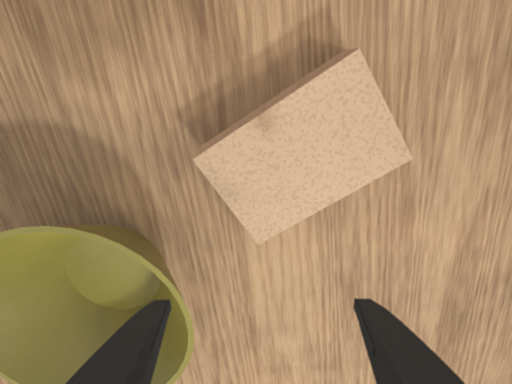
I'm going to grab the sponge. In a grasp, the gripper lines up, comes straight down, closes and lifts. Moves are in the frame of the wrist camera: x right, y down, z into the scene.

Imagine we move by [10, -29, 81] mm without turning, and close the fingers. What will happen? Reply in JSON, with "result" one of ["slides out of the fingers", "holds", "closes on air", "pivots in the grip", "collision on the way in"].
{"result": "slides out of the fingers"}

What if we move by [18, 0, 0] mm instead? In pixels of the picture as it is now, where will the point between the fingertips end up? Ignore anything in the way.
[308, 303]

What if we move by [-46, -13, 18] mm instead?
[156, 259]

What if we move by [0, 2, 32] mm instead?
[260, 284]

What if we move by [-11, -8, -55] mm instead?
[215, 357]

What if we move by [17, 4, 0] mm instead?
[306, 314]

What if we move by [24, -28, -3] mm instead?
[327, 232]

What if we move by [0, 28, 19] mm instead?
[261, 351]

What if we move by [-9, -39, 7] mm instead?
[238, 200]
